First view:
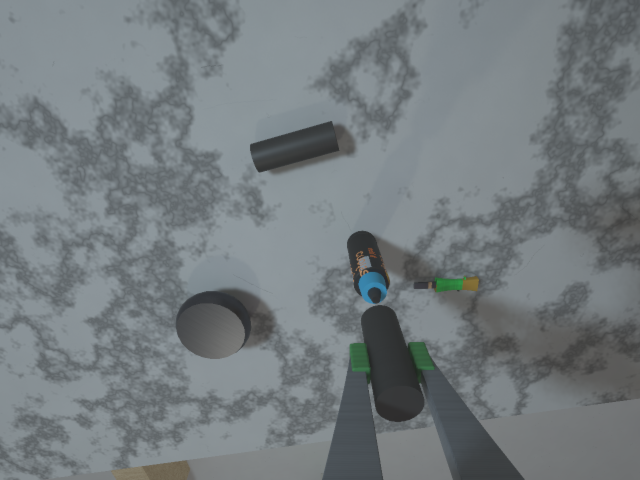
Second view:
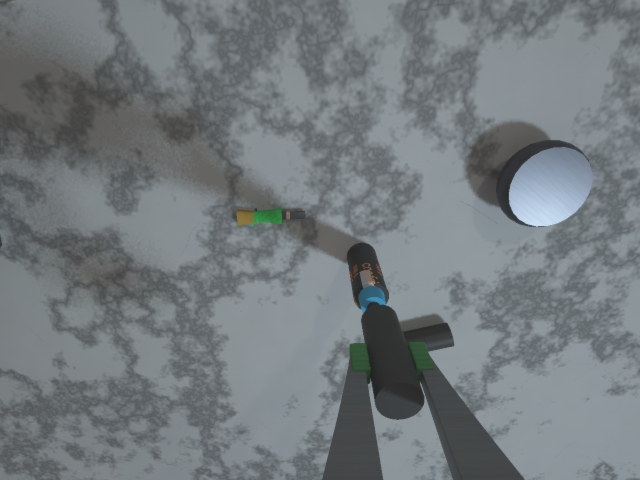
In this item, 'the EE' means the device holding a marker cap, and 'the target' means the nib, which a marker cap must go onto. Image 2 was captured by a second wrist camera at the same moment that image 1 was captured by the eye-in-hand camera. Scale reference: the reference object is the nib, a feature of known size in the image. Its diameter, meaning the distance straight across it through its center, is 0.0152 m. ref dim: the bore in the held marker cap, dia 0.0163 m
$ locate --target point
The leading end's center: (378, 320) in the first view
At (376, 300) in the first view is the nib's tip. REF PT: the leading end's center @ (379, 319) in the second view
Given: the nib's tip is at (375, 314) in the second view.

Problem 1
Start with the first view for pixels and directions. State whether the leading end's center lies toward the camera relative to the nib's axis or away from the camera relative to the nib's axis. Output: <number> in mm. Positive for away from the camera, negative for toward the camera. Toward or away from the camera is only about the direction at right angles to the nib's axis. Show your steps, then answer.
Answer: The first view: leading end at (378, 320), nib at (376, 300)
The second view: leading end at (379, 319), nib at (375, 314)
Let g be the gap along the axis, d the offset away from the first view's camera, and s the offset to the right in the first view
s ≈ -1.2 mm
In the first view it looks 10.0 mm out along the axis: 0.55 g + 0.83 d = 10.0
In the second view it looks 2.8 mm out along the axis: 0.58 g - 0.81 d + 0.01 s = 2.8
Solving: g = 11.3 mm, d = 4.6 mm
Answer: 4.6

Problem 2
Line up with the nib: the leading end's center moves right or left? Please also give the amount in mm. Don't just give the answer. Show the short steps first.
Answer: Leading end at (378, 320), nib at (376, 300)
Gap along the axis ≈ 11.2 mm
Pushed straight on, it lands at (375, 307)
Its miss has a component of 2.3 px left
Scale that way ≈ 1.89 px/mm
Offset = 2.3 / 1.89 = 1.2 mm
Answer: right, 1.2 mm

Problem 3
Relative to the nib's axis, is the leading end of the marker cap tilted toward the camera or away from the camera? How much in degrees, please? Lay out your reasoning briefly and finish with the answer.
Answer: If it were straight, the marker cap would be seen about 36° from end-on
It's seen about 37° from end-on
Its rear end leans 37 - 36 = 1° away from the camera, so its leading end points toward the camera
Answer: toward, 1 deg
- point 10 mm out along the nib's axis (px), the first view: (379, 310)
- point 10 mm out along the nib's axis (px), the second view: (378, 326)
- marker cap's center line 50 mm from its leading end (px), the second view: (398, 397)
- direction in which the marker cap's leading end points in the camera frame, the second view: [0.00, -0.38, 0.93]
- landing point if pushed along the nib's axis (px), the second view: (376, 307)
